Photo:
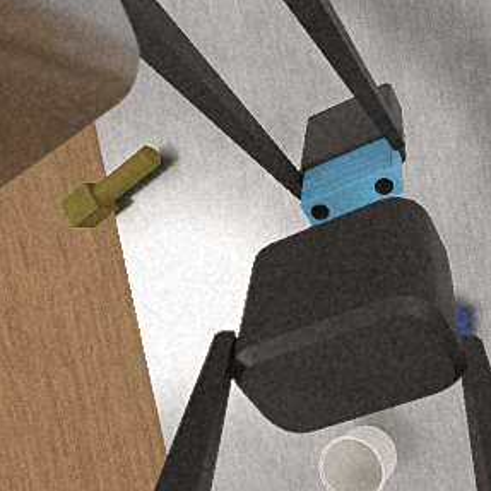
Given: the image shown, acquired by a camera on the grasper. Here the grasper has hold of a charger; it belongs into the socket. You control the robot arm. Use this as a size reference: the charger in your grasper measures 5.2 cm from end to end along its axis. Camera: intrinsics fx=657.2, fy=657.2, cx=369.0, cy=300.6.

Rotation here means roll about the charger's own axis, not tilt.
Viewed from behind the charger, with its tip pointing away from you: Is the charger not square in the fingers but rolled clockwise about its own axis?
No
